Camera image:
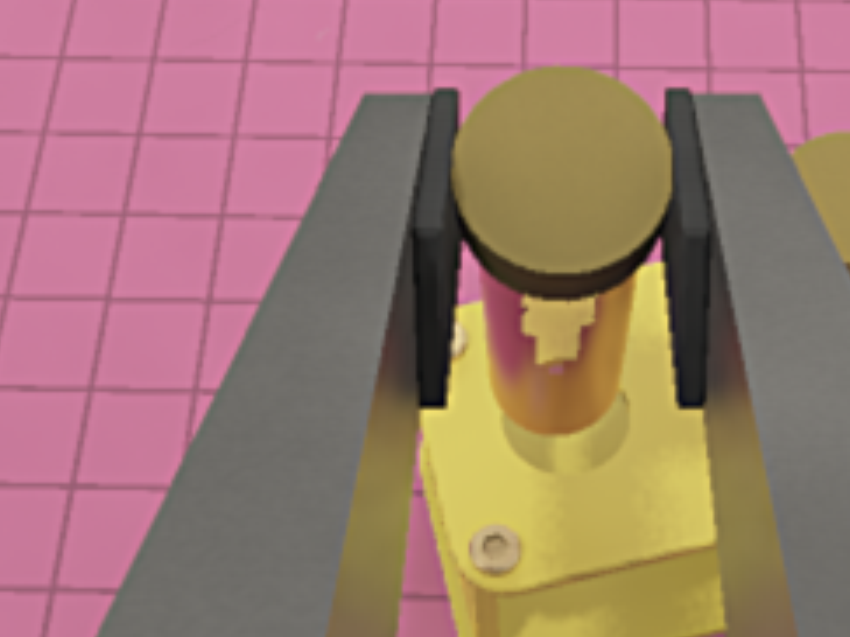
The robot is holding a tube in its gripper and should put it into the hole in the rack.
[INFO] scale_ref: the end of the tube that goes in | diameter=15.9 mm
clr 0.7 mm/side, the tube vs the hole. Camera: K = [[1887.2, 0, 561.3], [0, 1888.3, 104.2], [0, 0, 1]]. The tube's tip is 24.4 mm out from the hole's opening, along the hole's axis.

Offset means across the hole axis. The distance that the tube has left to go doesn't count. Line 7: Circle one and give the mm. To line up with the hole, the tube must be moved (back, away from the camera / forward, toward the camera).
Back, away from the camera, 7.0 mm

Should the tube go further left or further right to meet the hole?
right

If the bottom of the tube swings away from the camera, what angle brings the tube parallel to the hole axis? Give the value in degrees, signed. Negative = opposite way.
-14

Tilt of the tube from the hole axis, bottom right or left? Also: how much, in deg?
Left, 1°

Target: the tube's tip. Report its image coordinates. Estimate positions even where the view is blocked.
(554, 372)

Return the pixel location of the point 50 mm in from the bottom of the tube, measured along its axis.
(559, 240)

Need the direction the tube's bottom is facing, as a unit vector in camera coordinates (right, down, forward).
[-0.01, 0.38, 0.92]

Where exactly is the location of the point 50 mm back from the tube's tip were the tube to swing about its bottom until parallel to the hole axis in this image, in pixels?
(554, 127)

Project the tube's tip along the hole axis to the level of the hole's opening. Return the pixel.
(554, 463)
